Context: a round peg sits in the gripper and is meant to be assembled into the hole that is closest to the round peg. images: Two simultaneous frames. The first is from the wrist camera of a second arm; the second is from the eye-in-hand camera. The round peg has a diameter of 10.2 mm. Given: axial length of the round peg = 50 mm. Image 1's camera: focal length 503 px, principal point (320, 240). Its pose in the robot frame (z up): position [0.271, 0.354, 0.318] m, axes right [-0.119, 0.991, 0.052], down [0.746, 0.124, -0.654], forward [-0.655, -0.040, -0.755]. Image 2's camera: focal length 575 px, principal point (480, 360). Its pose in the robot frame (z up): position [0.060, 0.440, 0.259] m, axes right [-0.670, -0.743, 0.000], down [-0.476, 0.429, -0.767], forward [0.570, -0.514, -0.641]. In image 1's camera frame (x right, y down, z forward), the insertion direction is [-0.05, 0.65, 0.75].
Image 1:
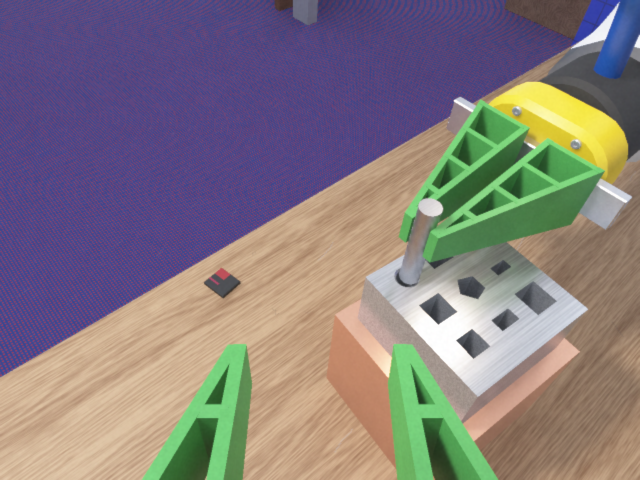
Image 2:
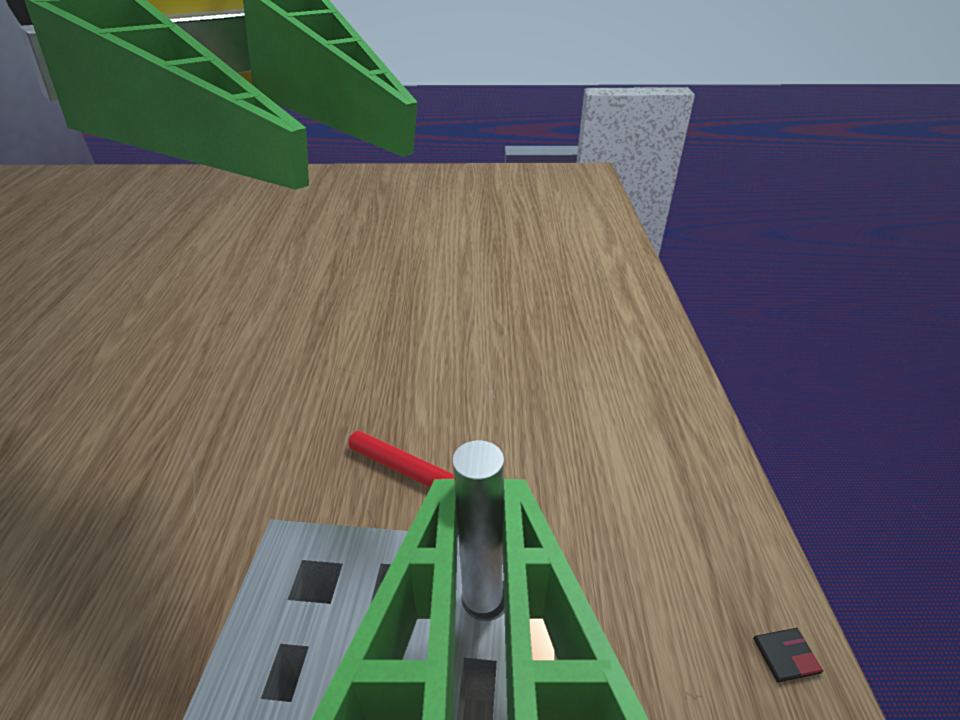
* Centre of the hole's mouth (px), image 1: (406, 277)
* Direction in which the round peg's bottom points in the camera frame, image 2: [0.02, 0.79, 0.62]
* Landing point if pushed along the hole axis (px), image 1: (408, 278)
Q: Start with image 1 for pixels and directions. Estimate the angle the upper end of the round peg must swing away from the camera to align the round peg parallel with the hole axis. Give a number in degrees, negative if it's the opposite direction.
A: 2
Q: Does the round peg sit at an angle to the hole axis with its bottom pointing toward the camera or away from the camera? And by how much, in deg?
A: Away, 2°
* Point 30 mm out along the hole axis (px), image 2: (486, 529)
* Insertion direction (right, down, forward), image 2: [0.00, 0.77, 0.64]
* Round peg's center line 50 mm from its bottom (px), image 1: (430, 208)
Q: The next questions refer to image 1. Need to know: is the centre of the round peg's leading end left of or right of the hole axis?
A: Right
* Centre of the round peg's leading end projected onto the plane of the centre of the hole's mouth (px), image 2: (482, 597)
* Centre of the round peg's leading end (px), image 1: (409, 275)
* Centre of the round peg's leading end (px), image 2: (482, 594)
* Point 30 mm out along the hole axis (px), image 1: (418, 238)
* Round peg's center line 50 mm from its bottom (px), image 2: (478, 460)
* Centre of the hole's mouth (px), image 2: (485, 596)
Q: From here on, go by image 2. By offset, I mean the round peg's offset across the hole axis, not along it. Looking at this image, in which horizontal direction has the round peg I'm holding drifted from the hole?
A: To the left.
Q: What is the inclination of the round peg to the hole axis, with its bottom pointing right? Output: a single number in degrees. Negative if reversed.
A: 1
